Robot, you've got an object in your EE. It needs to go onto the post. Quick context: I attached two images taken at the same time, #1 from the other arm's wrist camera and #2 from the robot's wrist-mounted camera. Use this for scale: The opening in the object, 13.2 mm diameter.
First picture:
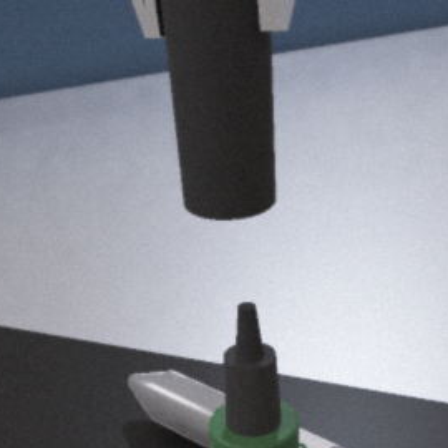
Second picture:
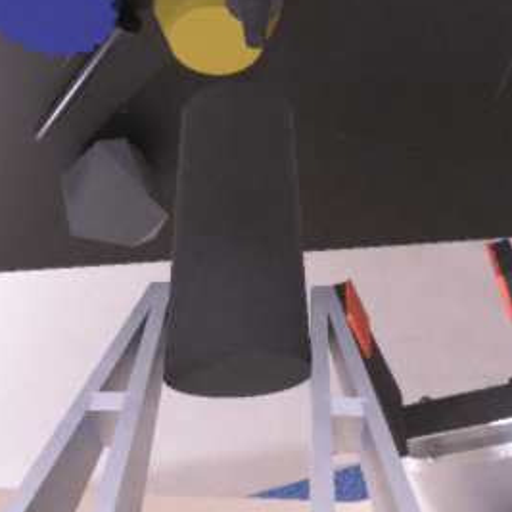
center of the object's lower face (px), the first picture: (230, 202)
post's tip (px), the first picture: (246, 306)
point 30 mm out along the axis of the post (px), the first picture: (236, 145)
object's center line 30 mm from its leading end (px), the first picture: (216, 11)
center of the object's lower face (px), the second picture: (237, 117)
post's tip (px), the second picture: (255, 41)
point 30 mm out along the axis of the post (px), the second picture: (259, 183)
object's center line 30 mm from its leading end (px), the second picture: (238, 307)
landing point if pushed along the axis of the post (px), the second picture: (237, 33)
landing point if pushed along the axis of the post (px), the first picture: (236, 298)
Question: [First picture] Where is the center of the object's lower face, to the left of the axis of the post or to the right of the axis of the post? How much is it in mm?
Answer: left, 1.9 mm
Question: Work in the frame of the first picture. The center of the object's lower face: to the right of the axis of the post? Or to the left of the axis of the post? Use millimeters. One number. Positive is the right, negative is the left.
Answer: -1.9
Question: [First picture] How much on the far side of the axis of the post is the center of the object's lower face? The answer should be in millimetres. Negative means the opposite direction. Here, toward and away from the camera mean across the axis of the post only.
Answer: 3.2
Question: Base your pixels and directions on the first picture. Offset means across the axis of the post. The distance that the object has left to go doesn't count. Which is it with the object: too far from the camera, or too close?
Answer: Too far from the camera, 3.2 mm.
